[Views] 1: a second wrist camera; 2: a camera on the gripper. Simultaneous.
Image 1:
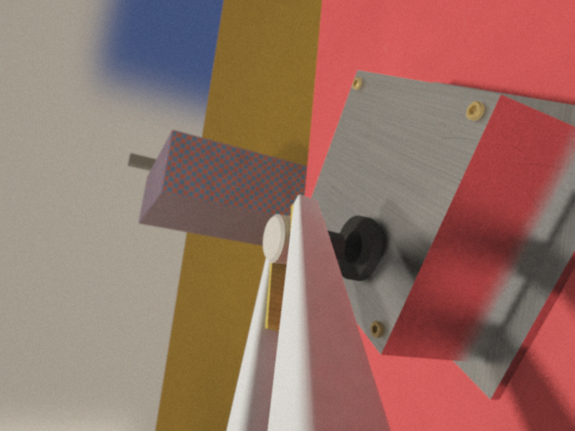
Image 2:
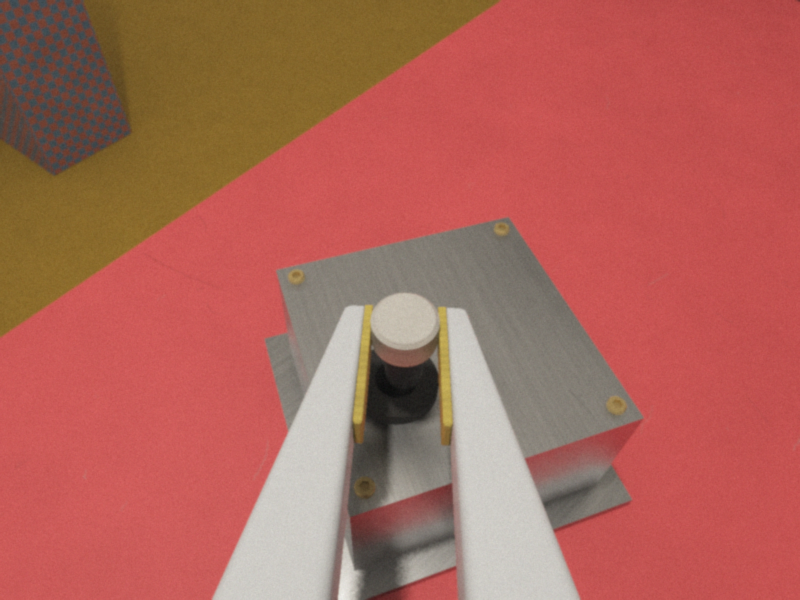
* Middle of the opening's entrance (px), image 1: [352, 247]
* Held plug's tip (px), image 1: [337, 246]
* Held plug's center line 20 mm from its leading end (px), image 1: [285, 239]
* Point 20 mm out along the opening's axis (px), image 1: [303, 237]
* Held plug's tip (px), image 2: [403, 372]
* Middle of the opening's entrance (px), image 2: [396, 378]
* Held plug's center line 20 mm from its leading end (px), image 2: [404, 329]
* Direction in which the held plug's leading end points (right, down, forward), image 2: [-0.01, 0.59, 0.81]
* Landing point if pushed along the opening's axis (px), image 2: [402, 389]
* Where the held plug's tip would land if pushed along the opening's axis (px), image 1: [357, 250]
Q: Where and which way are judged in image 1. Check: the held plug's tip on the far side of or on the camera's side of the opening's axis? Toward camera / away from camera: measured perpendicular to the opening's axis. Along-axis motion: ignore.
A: Camera's side
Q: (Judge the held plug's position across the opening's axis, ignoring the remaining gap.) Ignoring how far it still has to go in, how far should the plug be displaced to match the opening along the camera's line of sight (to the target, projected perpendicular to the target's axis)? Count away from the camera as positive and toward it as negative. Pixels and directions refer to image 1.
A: +3.5 mm
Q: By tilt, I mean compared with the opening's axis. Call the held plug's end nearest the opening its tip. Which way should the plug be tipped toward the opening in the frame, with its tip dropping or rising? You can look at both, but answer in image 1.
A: dropping
